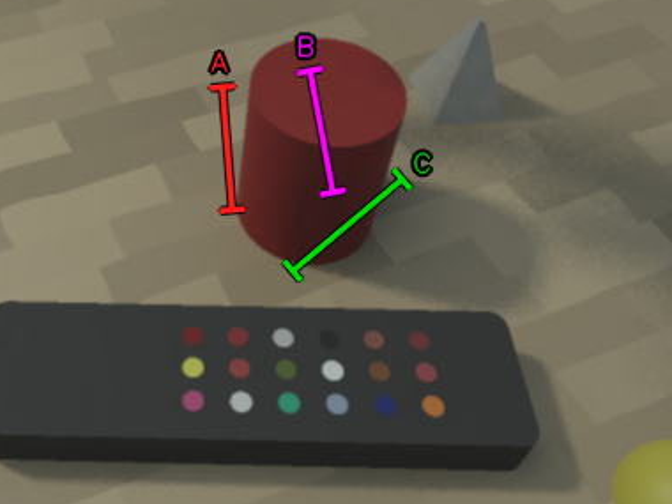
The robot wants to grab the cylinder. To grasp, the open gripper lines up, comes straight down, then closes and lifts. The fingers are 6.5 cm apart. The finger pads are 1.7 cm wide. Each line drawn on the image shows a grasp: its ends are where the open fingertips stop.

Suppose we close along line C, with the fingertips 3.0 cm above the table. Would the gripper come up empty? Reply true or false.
true
